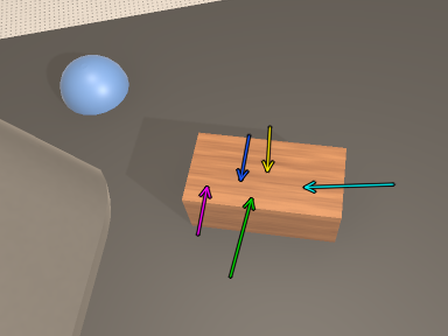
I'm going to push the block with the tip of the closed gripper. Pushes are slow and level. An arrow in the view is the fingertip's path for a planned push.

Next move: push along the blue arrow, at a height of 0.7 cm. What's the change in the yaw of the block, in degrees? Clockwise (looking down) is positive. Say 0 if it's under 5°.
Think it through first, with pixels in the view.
The push goes from (249, 135) to (240, 179).
In the view, it goes mostly down.
The center of mass is at (267, 187). Projected to the push's height, it's at (267, 195).
The push's line passes left of the center of mass.
Pushing down, left of the center of mass, turns it counterclockwise.
Answer: -23
